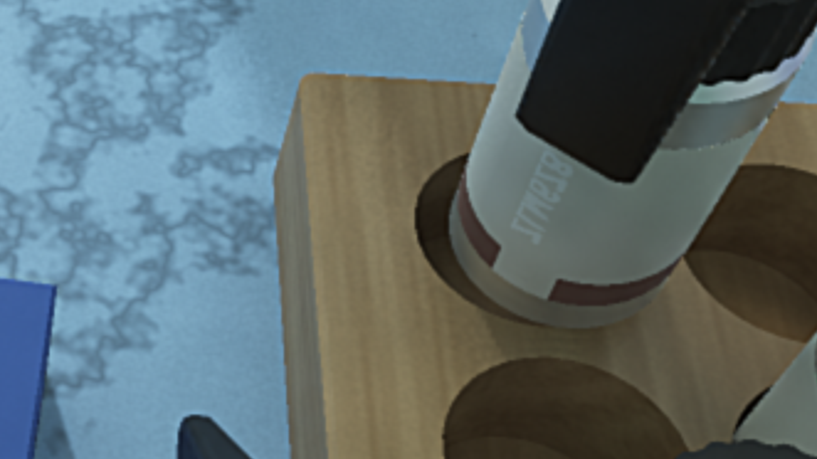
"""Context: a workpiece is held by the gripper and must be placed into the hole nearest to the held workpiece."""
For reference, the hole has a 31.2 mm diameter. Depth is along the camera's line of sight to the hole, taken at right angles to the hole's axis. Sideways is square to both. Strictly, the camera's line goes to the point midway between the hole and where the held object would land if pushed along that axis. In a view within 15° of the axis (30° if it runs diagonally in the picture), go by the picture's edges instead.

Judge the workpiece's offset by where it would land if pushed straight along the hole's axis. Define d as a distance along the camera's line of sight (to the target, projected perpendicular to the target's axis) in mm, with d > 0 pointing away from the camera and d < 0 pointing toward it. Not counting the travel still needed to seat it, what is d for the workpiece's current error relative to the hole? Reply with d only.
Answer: -1

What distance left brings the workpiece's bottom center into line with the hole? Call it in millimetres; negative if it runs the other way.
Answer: 4

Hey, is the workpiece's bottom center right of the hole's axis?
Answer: yes

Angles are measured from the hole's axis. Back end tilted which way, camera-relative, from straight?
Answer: Toward the camera.

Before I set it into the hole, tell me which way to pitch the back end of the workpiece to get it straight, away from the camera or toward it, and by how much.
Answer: Away from the camera by 6°

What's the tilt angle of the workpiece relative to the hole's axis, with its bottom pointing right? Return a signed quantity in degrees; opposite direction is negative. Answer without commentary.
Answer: 1
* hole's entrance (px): (528, 233)
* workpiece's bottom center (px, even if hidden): (555, 243)
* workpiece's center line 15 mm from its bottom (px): (588, 177)
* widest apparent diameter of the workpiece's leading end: 195 px
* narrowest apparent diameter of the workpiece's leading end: 149 px
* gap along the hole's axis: 1 mm
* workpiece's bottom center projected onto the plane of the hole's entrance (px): (552, 249)
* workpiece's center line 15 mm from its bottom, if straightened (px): (594, 170)
